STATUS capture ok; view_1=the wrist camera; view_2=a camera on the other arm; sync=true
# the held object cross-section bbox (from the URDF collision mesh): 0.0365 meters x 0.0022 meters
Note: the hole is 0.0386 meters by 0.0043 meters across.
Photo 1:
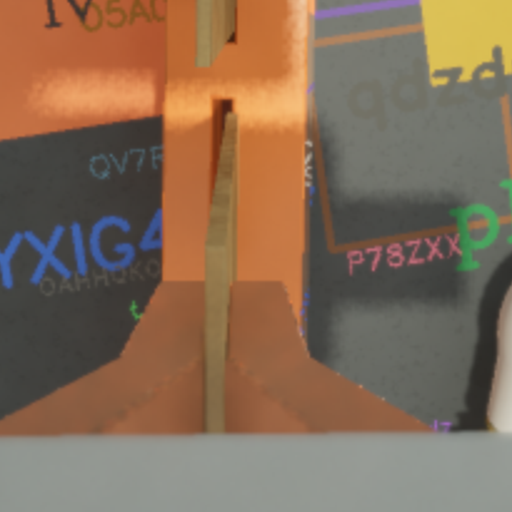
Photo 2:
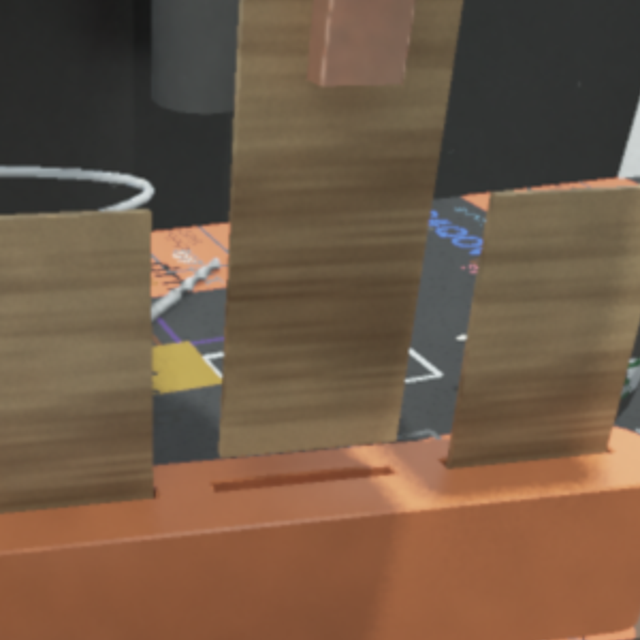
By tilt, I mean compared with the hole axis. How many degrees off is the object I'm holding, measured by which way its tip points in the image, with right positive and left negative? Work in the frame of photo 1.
-2°

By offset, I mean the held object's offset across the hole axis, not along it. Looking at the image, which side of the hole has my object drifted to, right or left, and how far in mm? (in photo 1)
Right, 3 mm

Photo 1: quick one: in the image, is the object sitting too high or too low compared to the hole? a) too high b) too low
b

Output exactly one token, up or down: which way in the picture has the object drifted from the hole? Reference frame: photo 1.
down
